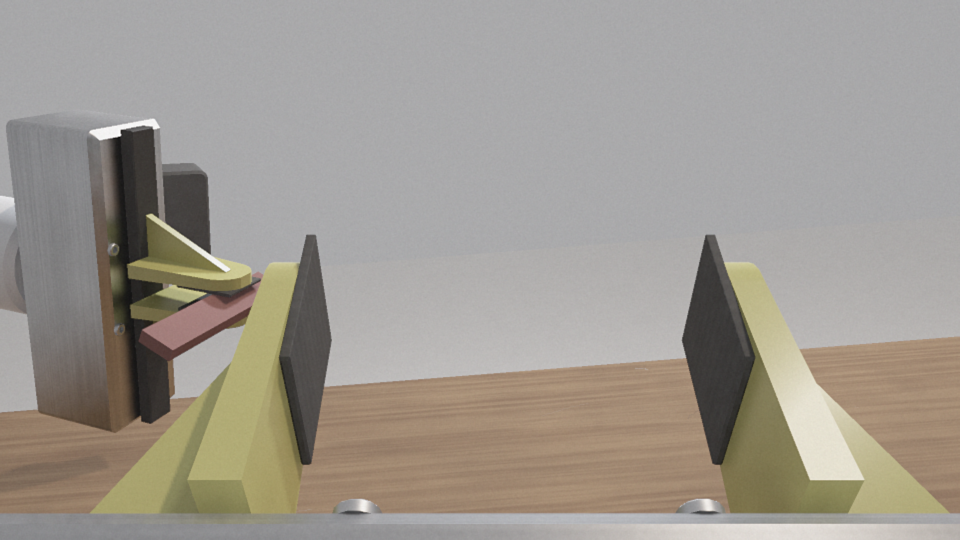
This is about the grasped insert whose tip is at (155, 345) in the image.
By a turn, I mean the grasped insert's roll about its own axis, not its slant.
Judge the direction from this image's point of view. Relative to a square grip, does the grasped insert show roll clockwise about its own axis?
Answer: yes
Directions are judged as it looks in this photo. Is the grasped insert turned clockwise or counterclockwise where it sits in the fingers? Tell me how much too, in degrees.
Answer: clockwise, 22.4 degrees
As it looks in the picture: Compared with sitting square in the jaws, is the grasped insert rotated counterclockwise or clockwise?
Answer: clockwise
